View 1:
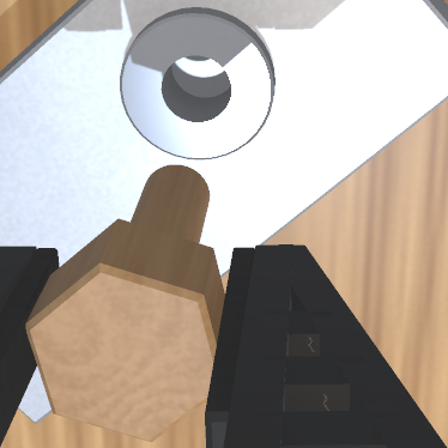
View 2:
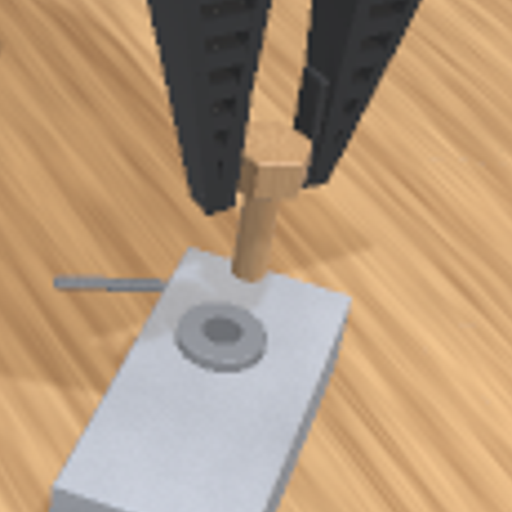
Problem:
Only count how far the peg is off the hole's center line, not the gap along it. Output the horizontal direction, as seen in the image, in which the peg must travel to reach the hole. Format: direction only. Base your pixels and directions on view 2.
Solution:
left
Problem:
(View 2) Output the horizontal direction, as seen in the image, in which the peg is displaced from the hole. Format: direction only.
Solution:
right
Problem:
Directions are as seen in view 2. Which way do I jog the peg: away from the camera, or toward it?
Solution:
away
